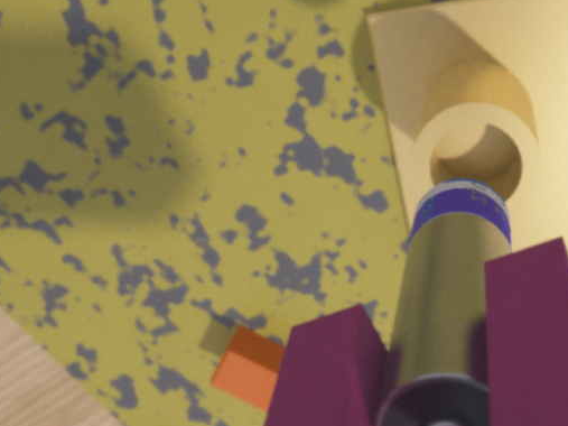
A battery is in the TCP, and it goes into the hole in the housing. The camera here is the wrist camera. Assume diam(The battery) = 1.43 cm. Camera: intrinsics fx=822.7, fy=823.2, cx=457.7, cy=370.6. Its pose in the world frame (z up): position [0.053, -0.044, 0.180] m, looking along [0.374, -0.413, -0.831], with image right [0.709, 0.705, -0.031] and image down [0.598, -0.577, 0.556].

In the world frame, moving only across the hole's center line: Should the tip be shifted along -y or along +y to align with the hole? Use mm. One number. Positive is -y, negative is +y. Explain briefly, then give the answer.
Move right ≈ 1.8 mm, along [0.74, 0.67, 0.00]
Move farther from the camera ≈ 3.9 mm, along [0.67, -0.74, 0.00]
y: 1.8 × 0.67 + 3.9 × -0.74 = -1.7 mm
So: 1.7
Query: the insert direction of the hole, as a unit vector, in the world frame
[0.00, 0.00, -1.00]
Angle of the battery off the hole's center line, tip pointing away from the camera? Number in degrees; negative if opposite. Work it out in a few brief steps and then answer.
If it were straight, the battery would be seen about 24° from end-on
It's seen about 24° from end-on
Its back end leans 24 - 24 = 0°
So: 0
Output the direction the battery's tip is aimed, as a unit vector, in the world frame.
[0.00, 0.00, -1.00]
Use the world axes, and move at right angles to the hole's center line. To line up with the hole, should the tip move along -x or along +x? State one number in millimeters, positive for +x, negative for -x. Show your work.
Move right ≈ 1.8 mm, along [0.74, 0.67, 0.00]
Move farther from the camera ≈ 3.9 mm, along [0.67, -0.74, 0.00]
x: 1.8 × 0.74 + 3.9 × 0.67 = 3.9 mm
So: 3.9
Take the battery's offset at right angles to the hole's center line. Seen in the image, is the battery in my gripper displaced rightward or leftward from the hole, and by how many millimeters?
Leftward, 1.8 mm
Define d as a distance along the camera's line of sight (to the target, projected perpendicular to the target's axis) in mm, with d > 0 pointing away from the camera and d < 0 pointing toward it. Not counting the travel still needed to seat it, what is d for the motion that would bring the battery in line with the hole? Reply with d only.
3.9
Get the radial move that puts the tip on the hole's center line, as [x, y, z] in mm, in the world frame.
[4.0, -1.7, 0.0]
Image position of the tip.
(462, 224)
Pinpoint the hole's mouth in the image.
(475, 168)
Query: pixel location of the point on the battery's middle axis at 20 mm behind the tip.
(457, 288)
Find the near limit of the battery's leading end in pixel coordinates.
(464, 177)
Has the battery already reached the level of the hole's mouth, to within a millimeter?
No
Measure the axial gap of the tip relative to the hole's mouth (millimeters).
34.4
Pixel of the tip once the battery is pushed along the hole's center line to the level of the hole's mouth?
(467, 147)
